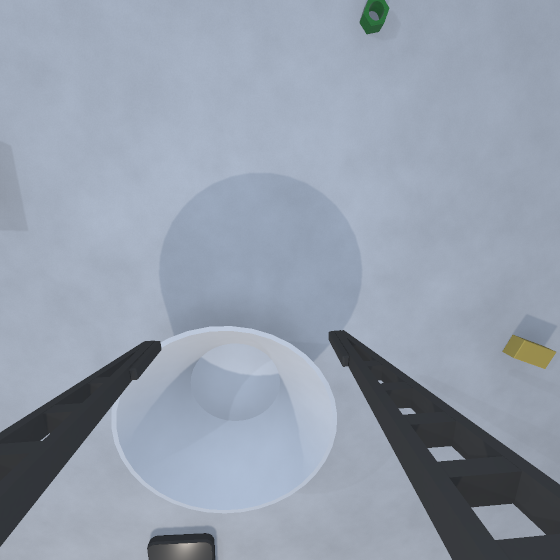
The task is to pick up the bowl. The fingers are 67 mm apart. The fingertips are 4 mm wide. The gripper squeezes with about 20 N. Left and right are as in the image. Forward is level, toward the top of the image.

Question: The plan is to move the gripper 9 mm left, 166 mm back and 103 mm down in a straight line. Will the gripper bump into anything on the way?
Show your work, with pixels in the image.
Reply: Path of the gripper's tip: (246, 340) to (250, 448)
Height above the table: 122 mm to 19 mm
After 166 mm, a finger hits the bowl at (295, 439).
Answer: Yes.
